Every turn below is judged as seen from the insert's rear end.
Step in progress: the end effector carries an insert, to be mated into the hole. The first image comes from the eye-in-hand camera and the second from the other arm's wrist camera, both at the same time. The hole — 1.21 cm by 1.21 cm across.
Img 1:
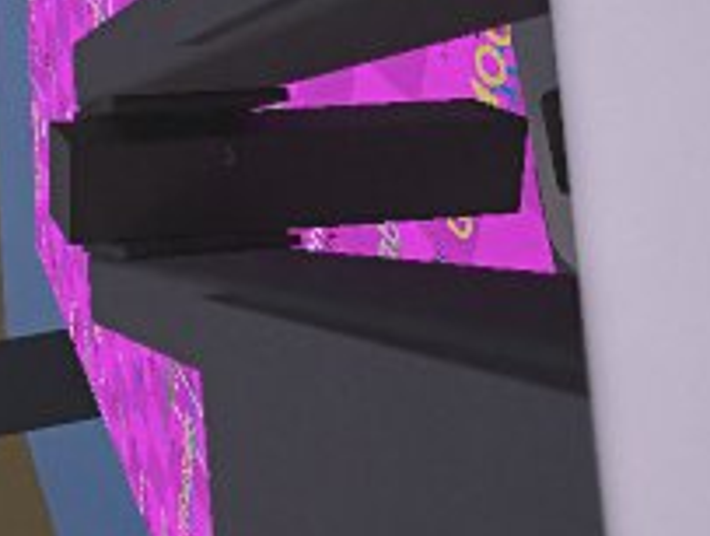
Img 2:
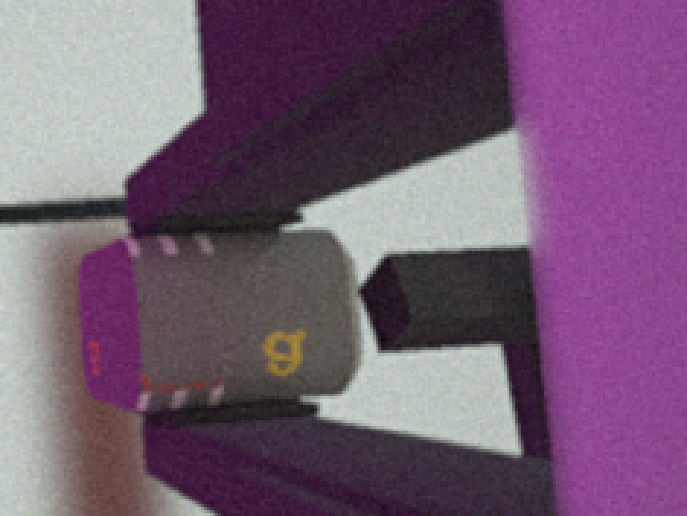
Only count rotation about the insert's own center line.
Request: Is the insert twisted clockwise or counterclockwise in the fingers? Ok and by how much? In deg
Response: clockwise, 18°
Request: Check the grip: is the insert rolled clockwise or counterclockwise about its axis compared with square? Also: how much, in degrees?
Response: clockwise, 18°
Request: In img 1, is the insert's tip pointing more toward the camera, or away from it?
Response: away
